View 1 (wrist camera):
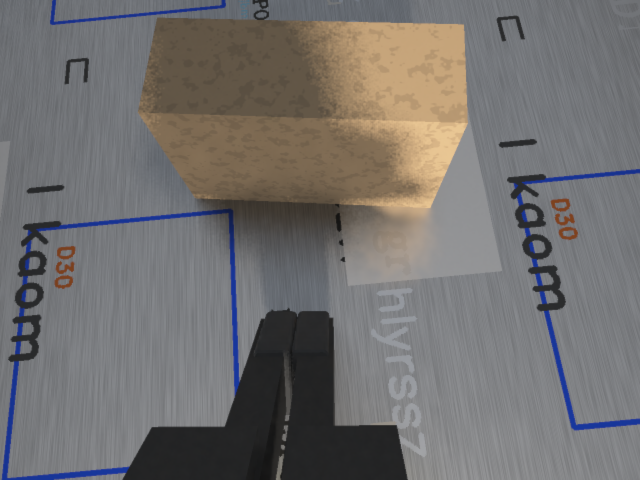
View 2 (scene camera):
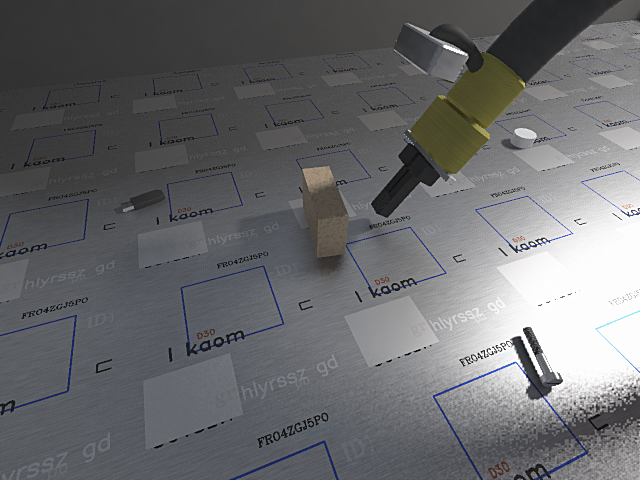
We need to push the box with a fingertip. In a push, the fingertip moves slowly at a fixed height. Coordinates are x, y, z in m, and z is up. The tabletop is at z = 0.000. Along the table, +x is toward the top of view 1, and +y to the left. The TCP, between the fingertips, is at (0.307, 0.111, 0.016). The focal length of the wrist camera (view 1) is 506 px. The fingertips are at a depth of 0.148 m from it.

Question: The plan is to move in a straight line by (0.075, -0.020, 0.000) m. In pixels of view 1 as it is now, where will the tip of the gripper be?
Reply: (361, 116)

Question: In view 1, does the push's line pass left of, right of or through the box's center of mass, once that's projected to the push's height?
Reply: Right of it

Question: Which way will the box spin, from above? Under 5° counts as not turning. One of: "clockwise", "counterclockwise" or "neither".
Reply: counterclockwise

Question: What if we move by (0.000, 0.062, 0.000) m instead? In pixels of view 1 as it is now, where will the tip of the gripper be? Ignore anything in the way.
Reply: (89, 340)

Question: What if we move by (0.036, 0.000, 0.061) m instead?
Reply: (278, 115)
